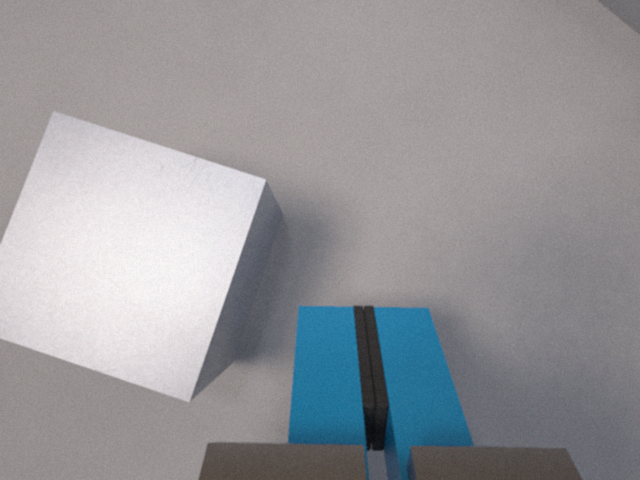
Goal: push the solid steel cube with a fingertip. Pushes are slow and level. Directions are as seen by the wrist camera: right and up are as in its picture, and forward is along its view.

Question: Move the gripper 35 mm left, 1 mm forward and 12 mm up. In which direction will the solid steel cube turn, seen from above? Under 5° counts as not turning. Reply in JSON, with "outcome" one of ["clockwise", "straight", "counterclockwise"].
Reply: {"outcome": "straight"}
